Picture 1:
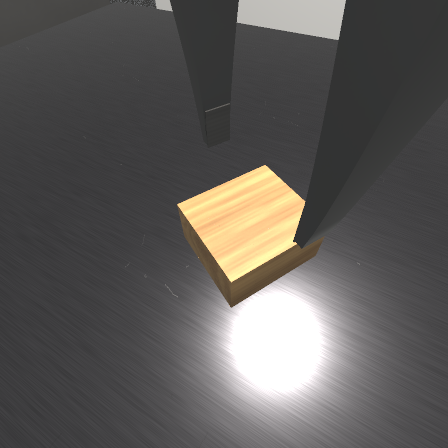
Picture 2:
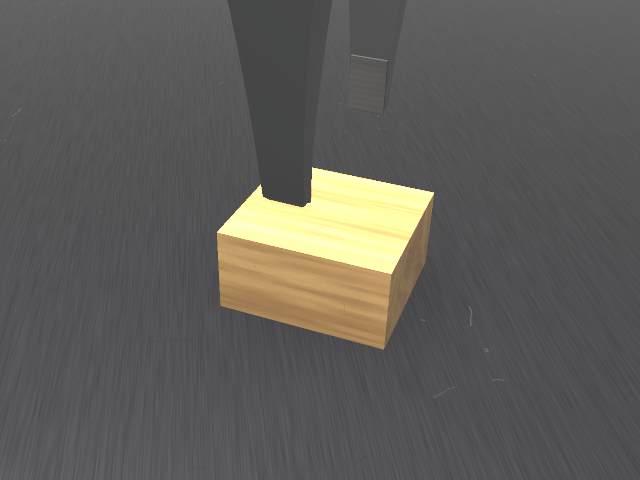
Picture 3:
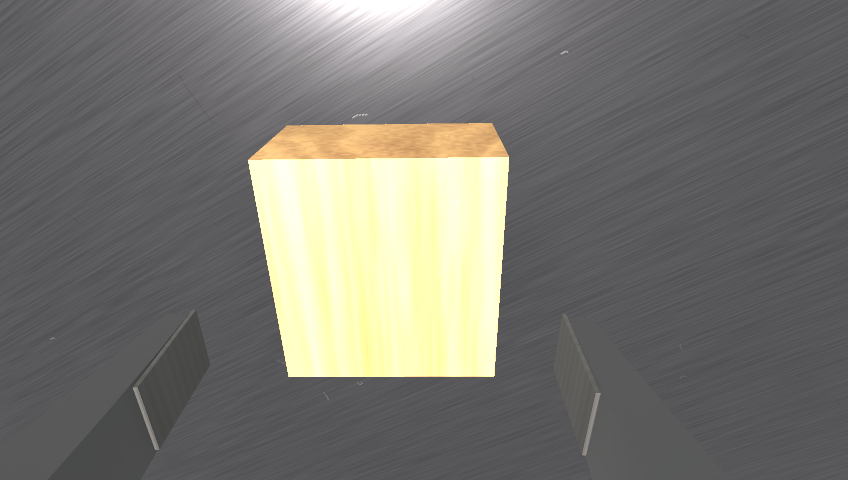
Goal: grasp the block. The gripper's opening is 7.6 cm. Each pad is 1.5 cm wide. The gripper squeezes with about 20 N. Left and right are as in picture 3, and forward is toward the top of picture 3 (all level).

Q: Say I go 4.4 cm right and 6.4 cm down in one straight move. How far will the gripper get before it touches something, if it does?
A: About 3.1 cm
